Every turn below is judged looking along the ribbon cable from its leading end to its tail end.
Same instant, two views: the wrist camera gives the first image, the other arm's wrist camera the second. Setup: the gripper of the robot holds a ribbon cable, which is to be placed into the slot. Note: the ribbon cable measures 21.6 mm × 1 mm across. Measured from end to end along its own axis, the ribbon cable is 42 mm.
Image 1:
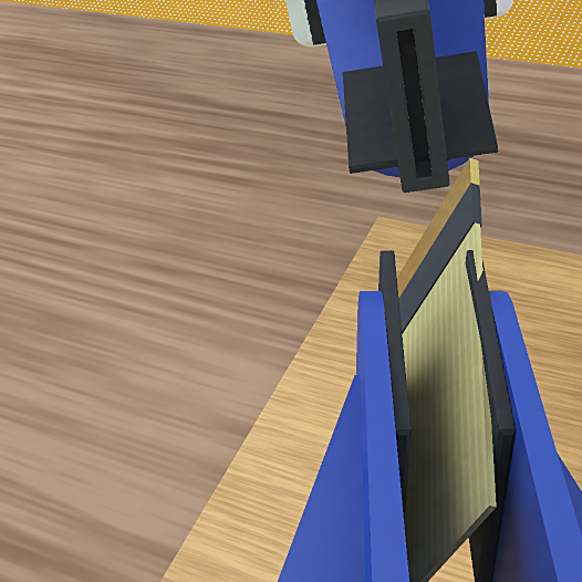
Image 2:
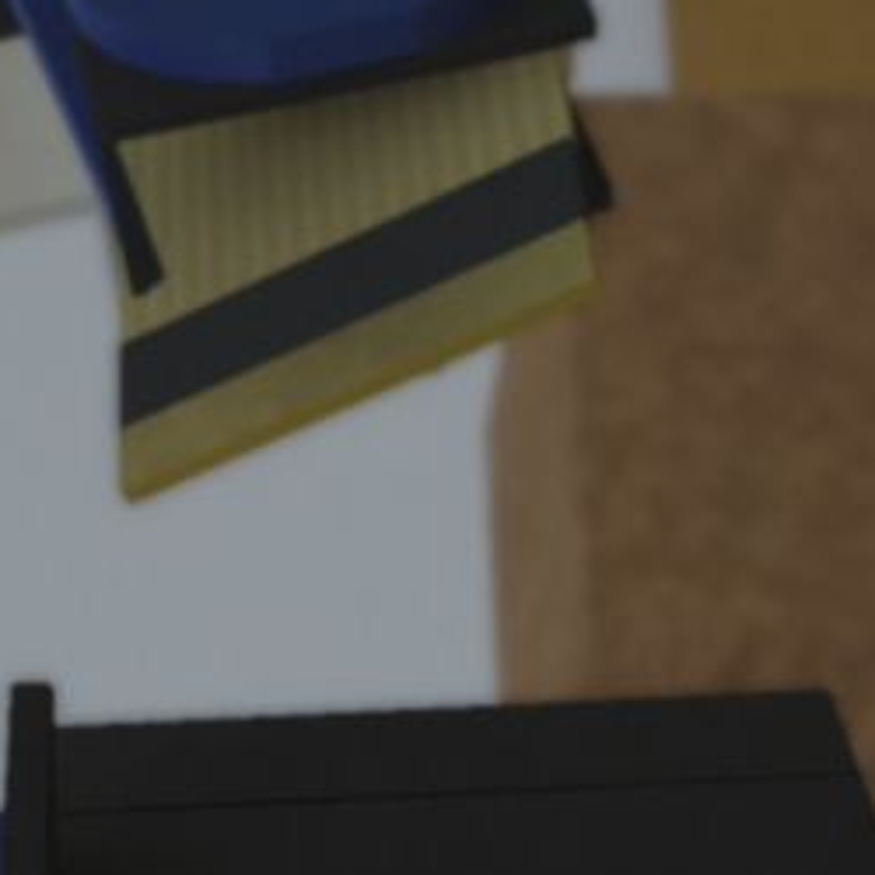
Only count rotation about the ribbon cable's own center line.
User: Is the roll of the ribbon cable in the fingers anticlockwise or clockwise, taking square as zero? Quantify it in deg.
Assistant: Anticlockwise, 20 deg
